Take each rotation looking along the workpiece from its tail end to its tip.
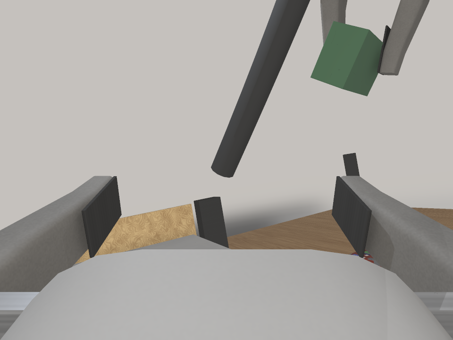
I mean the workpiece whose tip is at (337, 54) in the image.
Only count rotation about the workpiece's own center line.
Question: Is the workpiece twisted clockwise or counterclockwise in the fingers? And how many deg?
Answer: counterclockwise, 16°
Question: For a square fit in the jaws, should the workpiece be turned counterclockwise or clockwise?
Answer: clockwise
